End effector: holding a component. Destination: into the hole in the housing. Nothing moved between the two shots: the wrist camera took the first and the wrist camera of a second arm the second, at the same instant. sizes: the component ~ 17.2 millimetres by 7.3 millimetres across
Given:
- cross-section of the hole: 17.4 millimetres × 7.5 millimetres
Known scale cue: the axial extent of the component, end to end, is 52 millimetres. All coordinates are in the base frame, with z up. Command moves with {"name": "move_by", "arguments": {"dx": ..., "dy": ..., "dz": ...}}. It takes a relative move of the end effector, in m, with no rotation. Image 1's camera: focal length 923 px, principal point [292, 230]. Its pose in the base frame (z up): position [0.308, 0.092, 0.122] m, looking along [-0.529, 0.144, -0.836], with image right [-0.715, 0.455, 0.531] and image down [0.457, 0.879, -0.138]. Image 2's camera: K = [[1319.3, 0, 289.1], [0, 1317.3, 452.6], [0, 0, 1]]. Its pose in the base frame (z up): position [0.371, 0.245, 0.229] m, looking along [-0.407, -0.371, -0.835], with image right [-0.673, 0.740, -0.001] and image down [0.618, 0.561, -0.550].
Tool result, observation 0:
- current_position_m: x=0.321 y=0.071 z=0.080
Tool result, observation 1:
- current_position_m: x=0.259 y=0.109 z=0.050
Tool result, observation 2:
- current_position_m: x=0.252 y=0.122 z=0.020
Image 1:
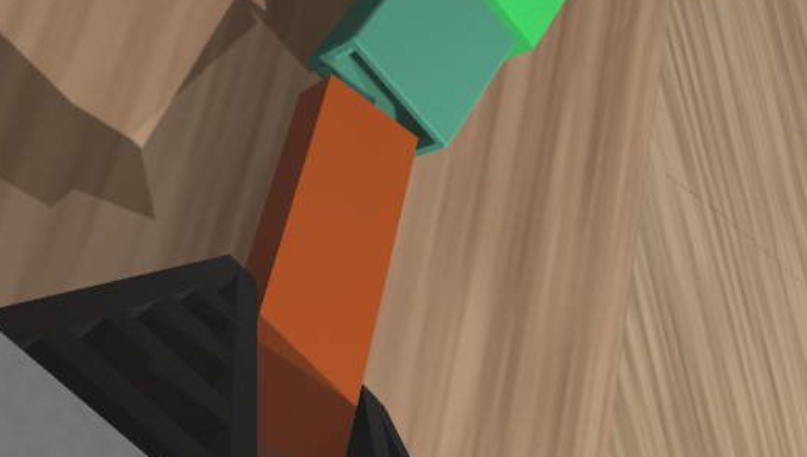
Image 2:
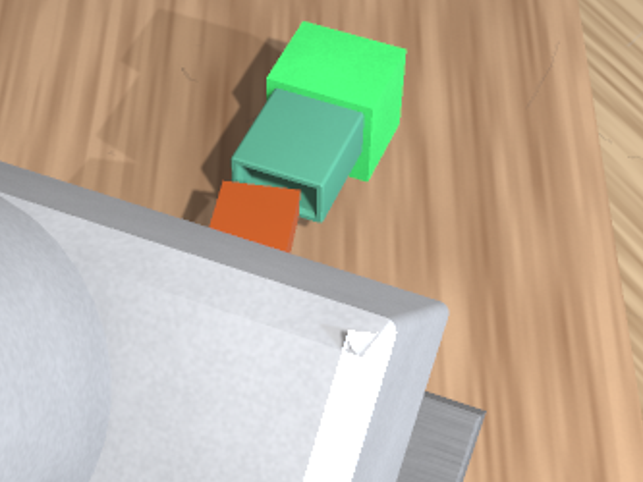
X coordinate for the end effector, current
0.252

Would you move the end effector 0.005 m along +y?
{"name": "move_by", "arguments": {"dx": 0.000, "dy": 0.005, "dz": 0.000}}

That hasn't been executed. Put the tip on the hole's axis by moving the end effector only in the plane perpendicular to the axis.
{"name": "move_by", "arguments": {"dx": -0.001, "dy": 0.001, "dz": -0.002}}

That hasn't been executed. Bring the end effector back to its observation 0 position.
{"name": "move_by", "arguments": {"dx": 0.069, "dy": -0.051, "dz": 0.060}}
